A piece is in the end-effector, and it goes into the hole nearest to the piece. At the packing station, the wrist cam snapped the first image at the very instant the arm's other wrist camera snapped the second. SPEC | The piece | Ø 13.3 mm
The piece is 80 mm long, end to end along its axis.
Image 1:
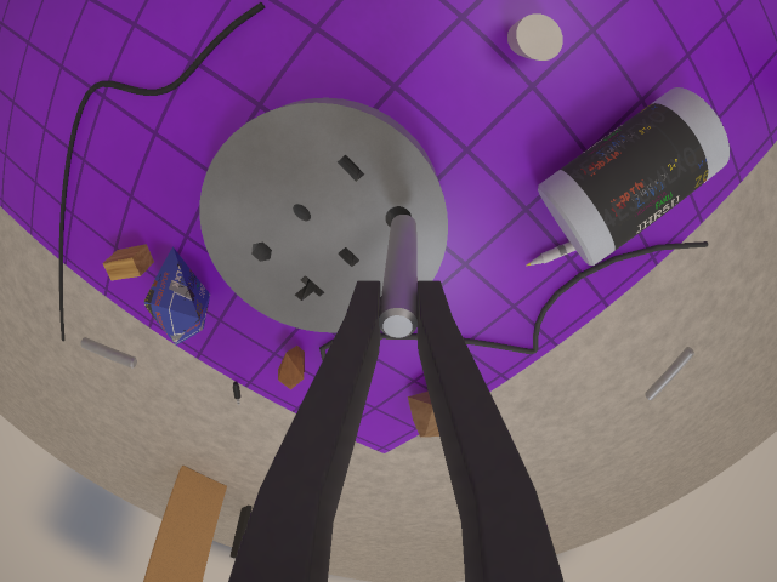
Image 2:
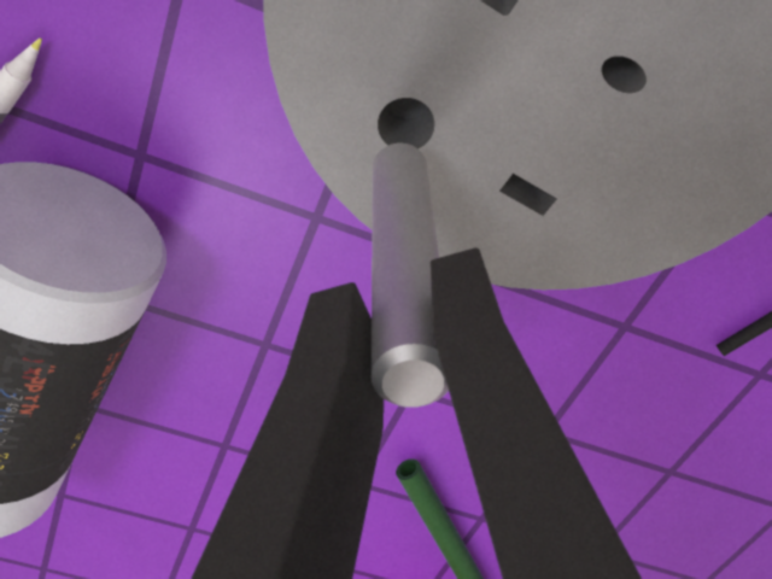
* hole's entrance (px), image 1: (398, 218)
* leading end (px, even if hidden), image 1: (403, 224)
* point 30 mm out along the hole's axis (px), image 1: (398, 243)
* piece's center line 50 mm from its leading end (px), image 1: (400, 277)
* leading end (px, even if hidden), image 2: (399, 165)
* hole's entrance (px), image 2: (406, 125)
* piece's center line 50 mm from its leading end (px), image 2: (406, 278)
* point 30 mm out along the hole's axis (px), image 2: (405, 178)
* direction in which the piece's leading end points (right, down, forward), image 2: [-0.01, -0.57, 0.82]
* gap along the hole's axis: 15.4 mm
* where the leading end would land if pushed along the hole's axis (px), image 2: (400, 139)
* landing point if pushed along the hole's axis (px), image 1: (403, 213)

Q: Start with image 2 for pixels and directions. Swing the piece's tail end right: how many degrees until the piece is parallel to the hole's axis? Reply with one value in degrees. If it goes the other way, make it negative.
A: -2.0

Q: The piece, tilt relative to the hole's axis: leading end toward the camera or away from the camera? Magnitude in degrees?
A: away, 0.8 degrees

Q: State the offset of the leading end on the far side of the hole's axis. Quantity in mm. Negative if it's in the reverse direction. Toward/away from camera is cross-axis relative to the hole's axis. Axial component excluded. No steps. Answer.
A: 3.9

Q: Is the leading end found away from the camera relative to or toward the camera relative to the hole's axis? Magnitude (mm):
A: away, 3.9 mm
